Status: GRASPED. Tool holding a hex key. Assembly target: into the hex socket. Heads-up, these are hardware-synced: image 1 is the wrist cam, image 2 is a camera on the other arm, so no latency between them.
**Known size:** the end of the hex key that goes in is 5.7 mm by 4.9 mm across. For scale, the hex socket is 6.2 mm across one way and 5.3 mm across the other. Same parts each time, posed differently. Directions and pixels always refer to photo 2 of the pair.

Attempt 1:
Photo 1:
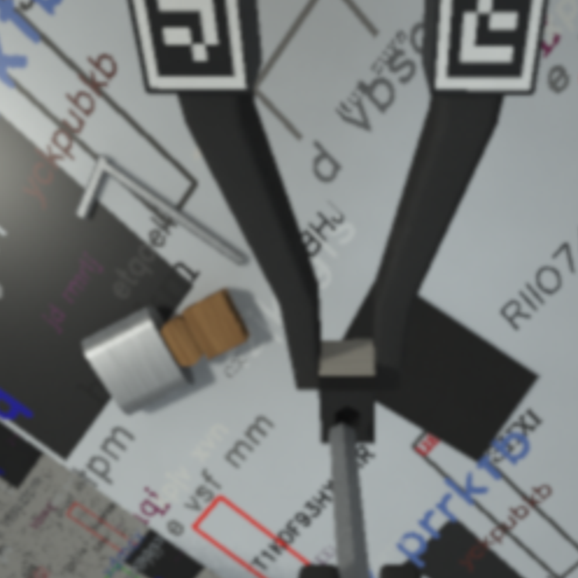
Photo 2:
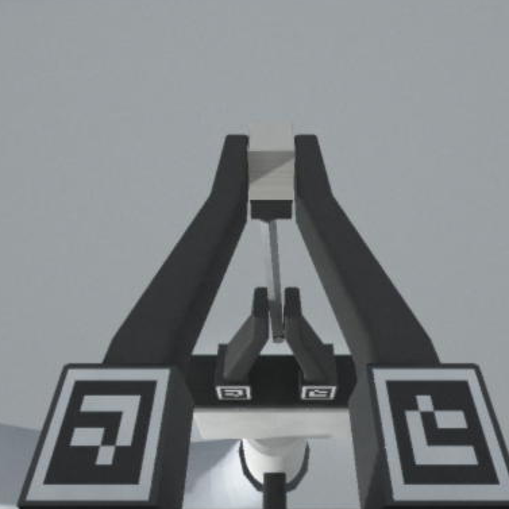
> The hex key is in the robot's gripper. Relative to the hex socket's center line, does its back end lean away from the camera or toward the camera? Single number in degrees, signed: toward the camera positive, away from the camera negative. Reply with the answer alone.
0
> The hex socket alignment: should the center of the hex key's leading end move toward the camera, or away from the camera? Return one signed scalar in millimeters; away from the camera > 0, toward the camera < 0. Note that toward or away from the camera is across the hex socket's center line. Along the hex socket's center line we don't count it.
-0.4
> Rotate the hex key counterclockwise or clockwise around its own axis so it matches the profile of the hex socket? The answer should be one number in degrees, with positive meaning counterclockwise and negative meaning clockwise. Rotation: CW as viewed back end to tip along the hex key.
+4

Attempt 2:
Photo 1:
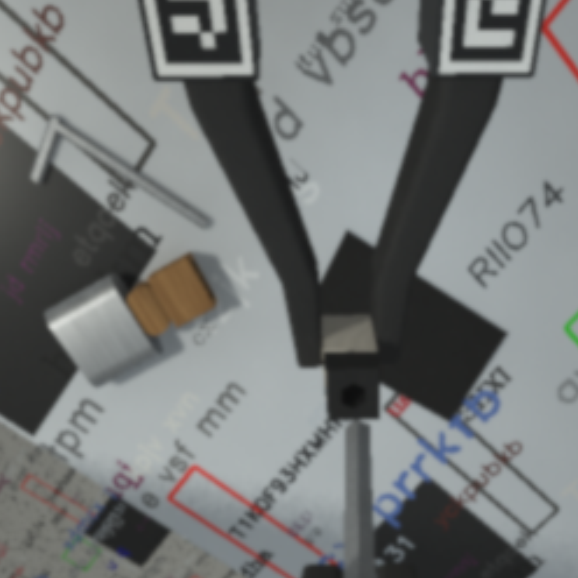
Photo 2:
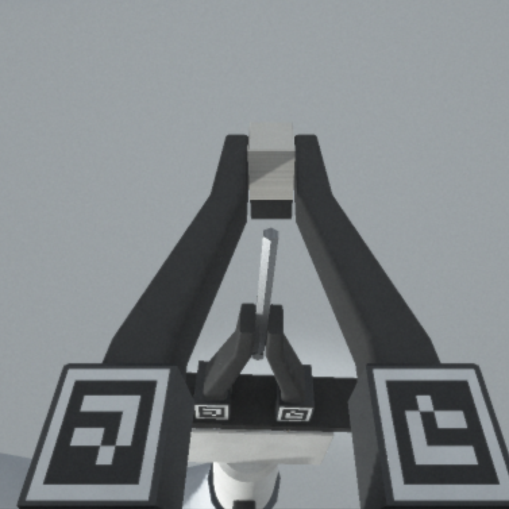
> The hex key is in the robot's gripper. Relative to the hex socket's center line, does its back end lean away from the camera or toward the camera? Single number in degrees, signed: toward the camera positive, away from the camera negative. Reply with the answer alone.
+3
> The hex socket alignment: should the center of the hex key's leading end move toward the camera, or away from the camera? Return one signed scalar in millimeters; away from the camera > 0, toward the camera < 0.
0.0
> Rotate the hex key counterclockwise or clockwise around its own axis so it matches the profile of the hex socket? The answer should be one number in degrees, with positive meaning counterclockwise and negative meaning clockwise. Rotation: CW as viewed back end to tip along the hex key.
-2

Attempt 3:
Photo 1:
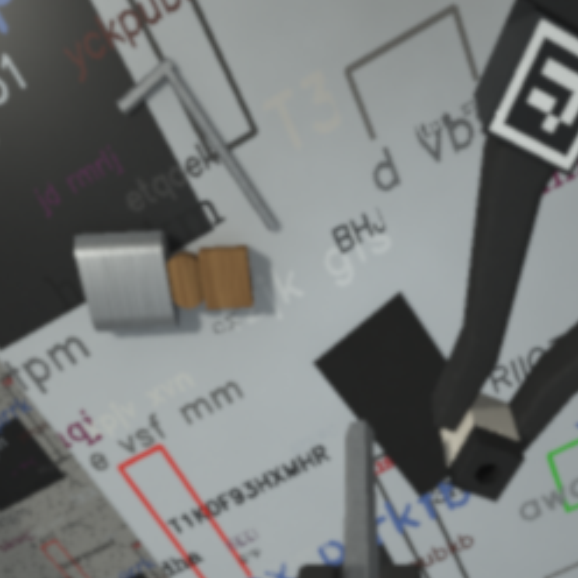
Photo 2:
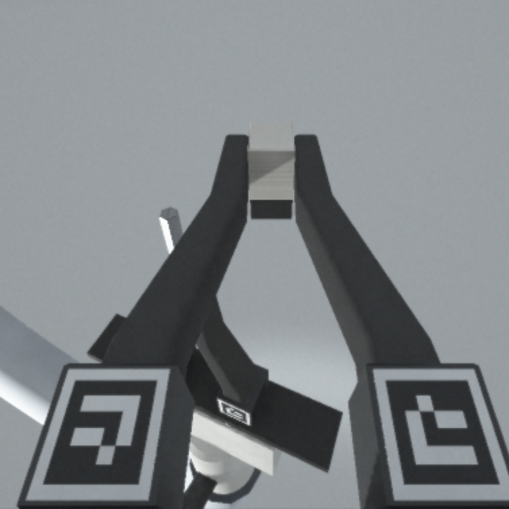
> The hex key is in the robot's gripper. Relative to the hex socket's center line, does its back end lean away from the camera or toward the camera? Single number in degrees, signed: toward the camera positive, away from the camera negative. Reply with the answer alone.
0
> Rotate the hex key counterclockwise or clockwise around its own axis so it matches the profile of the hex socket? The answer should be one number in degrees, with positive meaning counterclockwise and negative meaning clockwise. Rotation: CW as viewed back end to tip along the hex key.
0

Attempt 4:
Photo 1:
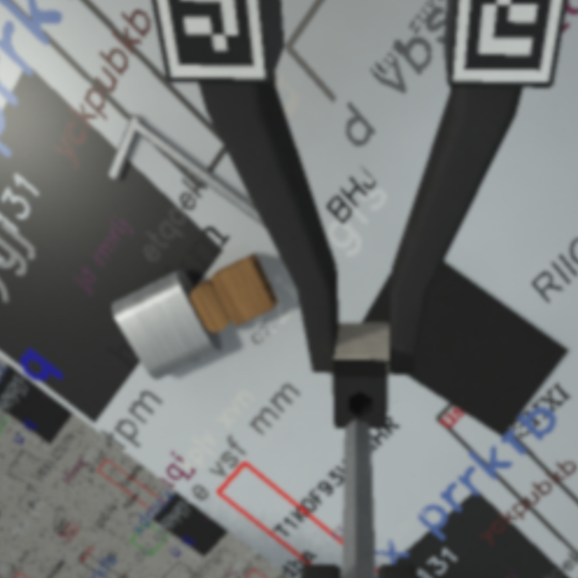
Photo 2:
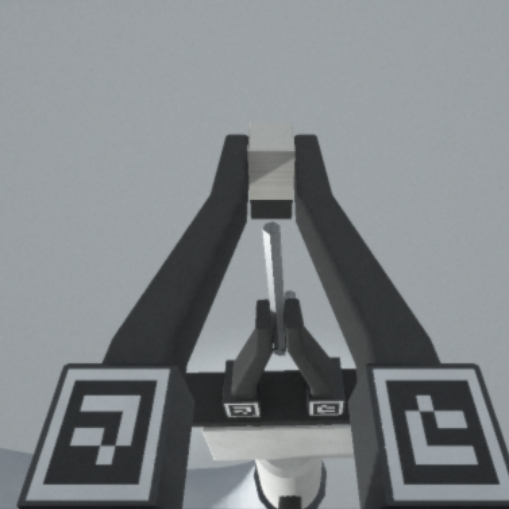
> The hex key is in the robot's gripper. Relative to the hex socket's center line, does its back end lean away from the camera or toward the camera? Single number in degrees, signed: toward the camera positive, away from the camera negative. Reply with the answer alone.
+2
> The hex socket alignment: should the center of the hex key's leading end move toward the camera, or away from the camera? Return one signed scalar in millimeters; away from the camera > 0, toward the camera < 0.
+0.1
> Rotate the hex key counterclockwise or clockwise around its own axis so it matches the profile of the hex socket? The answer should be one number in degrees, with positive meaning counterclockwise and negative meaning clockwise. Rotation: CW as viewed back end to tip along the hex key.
-12

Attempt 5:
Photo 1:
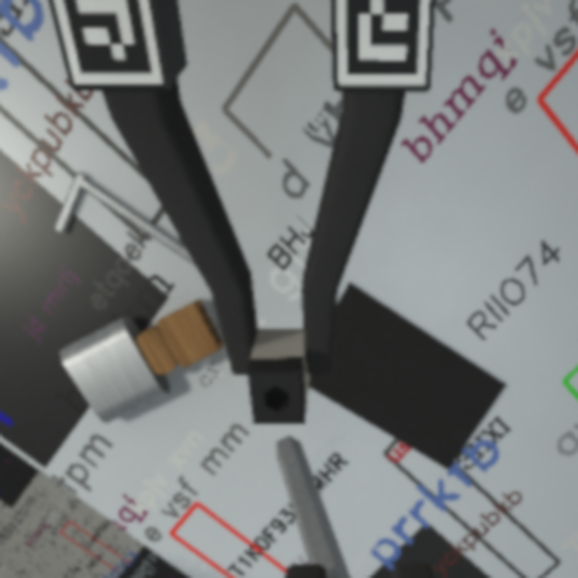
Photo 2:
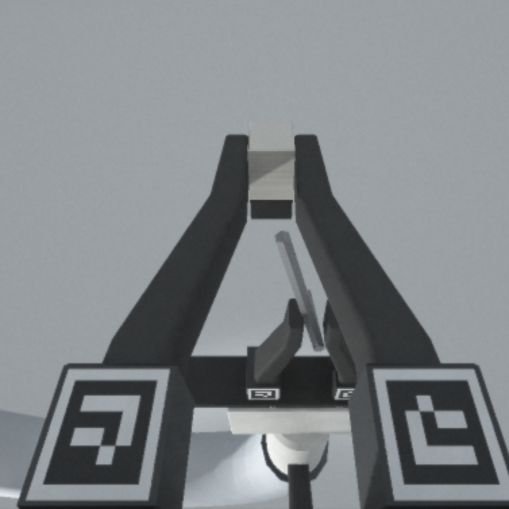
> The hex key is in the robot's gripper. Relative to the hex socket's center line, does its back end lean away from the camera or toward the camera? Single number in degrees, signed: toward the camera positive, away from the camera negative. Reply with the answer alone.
0
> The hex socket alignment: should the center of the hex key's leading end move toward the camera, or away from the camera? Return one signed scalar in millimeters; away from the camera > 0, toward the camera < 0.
-2.2
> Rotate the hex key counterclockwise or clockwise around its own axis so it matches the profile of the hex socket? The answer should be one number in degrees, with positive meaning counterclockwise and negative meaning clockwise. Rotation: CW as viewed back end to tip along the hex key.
+8
